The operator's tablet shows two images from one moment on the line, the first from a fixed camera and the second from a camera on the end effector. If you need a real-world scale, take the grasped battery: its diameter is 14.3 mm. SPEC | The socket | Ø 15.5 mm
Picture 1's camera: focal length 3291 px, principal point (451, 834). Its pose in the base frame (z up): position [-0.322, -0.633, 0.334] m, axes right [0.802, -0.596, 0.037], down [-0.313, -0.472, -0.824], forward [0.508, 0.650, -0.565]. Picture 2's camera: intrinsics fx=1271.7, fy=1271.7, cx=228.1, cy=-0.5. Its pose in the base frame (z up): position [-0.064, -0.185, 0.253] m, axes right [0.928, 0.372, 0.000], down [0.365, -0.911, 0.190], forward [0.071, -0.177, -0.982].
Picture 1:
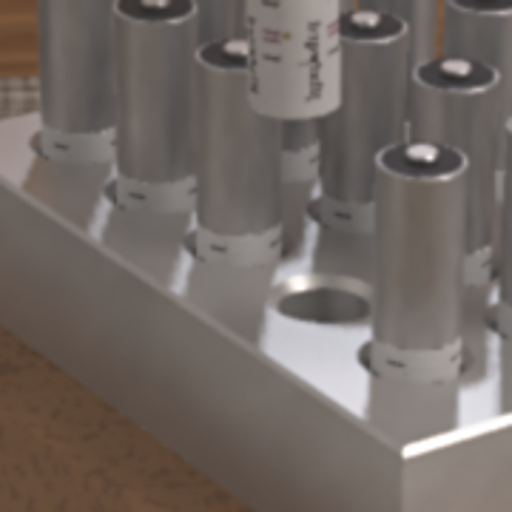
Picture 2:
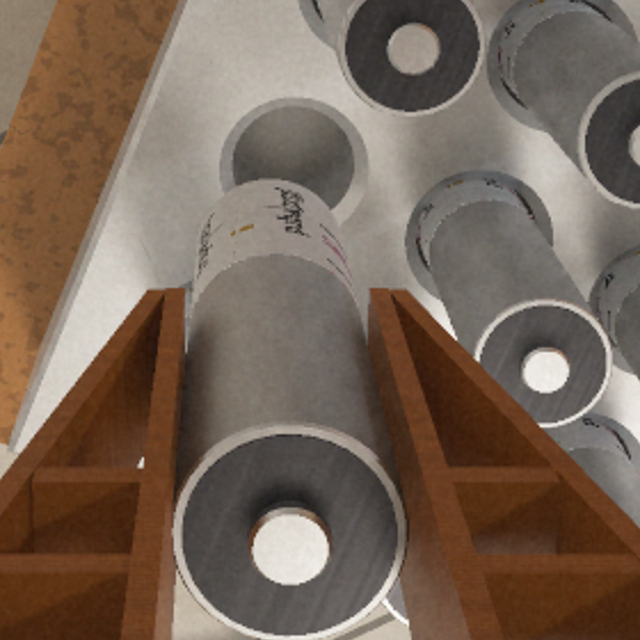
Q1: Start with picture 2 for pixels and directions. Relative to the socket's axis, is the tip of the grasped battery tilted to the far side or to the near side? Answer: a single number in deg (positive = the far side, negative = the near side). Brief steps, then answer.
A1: If it were straight, the grasped battery would be seen about 22° from end-on
It's seen about 20° from end-on
Its back end leans 22 - 20 = 2° to the near side, so its tip points to the far side
Answer: 2
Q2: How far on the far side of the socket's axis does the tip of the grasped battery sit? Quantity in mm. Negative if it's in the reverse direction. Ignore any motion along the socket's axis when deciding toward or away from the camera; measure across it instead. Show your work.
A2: Picture 2: tip at (269, 248), socket at (294, 169)
Picture 1: tip at (295, 104), socket at (324, 298)
Let g be the gap along the axis, d the offset away from picture 2's camera, and s the offset to the right in picture 2
s ≈ -3.7 mm
In picture 2 it looks 7.2 mm out along the axis: 0.32 g + 0.95 d + 0.03 s = 7.2
In picture 1 it looks 30.2 mm out along the axis: 0.9 g - 0.19 d + 0.38 s = 30.2
Solving: g = 34.3 mm, d = -3.9 mm
Answer: -3.9
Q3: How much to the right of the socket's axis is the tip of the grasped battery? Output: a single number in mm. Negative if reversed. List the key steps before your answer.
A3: Tip at (269, 248), socket at (294, 169)
Gap along the axis ≈ 34.1 mm
Pushed straight in, it lands at (261, 143)
Its miss has a component of 29.6 px left
Scale that way ≈ 8.02 px/mm
Offset = 29.6 / 8.02 = 3.7 mm
Answer: -3.7
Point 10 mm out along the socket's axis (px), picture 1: (325, 242)
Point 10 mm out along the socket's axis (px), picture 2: (298, 196)
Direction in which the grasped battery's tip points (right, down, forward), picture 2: [0.01, -0.15, 0.99]
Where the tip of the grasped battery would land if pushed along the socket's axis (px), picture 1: (293, 302)
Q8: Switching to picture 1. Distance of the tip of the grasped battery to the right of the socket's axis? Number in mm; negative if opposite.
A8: -5.1
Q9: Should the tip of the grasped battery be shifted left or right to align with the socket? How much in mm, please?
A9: Right, 5.1 mm
